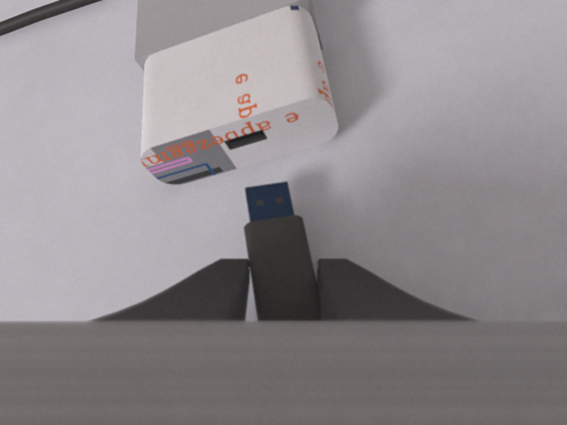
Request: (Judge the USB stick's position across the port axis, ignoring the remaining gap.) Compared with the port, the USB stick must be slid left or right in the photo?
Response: Left
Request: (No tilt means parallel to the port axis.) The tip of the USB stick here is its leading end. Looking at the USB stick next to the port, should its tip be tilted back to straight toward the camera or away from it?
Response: Its tip should be tilted back away from the camera.
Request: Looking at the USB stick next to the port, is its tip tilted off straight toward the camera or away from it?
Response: Its tip is tilted off toward the camera.
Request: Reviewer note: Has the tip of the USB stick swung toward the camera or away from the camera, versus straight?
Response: The tip has swung 2° toward the camera.
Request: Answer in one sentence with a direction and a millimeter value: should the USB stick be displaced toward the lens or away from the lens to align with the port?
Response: It should be displaced 1.3 mm toward the lens.
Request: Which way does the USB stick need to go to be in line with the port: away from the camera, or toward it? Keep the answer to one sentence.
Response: It needs to go toward the camera.
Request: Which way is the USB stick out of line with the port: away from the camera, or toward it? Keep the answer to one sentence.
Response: It is out of line away from the camera.
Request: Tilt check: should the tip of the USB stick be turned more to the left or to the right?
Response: right
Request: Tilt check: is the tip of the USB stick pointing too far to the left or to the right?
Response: left
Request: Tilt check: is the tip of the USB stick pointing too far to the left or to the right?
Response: left
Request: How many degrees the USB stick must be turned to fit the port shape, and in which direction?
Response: 17° counterclockwise
